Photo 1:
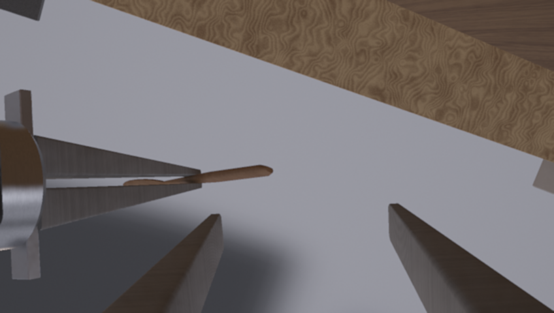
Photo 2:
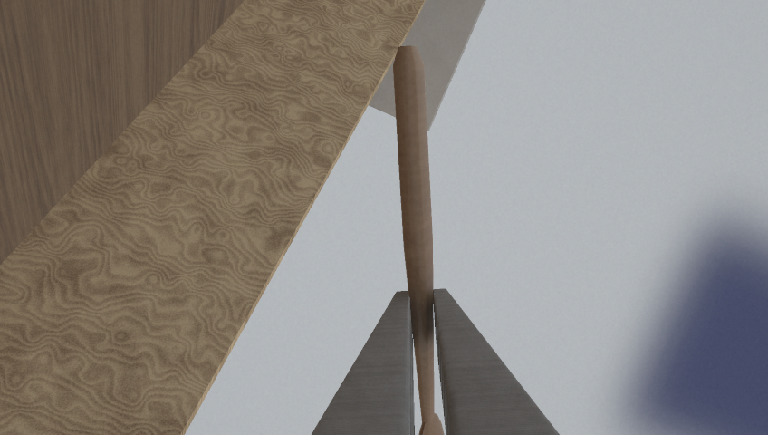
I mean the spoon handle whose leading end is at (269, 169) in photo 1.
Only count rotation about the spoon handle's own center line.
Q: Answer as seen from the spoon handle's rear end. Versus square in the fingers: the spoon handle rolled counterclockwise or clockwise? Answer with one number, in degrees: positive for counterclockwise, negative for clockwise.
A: 16
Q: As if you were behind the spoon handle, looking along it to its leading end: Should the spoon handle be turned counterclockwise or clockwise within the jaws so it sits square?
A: clockwise
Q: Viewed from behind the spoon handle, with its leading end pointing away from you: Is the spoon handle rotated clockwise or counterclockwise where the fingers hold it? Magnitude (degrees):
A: counterclockwise, 16 degrees
